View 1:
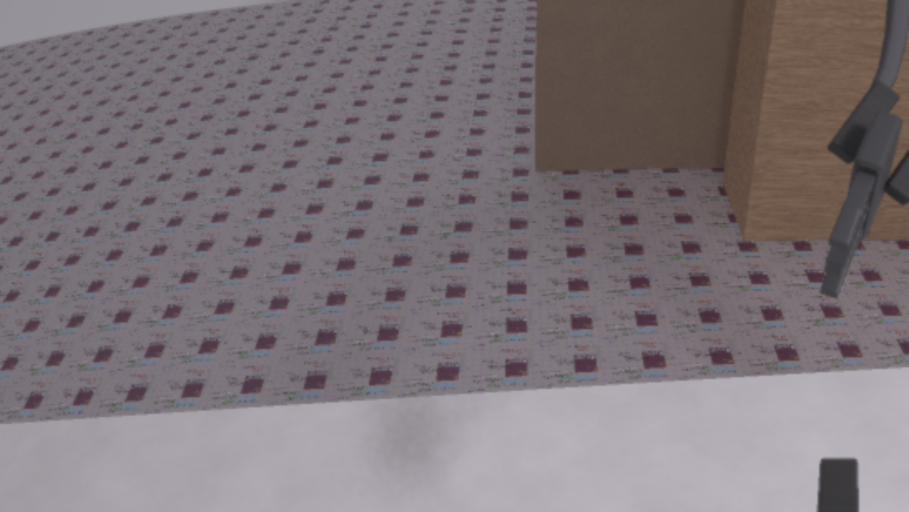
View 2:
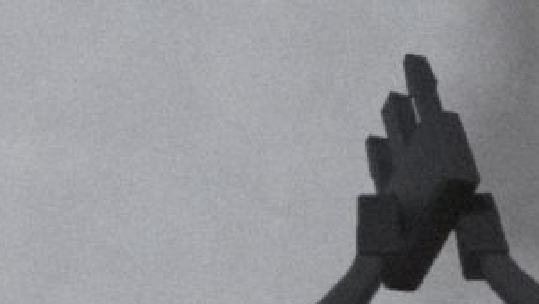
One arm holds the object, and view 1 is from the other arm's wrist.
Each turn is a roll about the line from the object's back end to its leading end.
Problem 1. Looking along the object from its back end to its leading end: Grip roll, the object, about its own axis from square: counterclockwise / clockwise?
Clockwise

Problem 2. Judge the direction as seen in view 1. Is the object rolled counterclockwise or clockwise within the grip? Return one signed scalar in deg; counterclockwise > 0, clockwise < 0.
20.3

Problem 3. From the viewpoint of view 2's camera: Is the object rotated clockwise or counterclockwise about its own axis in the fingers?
Clockwise
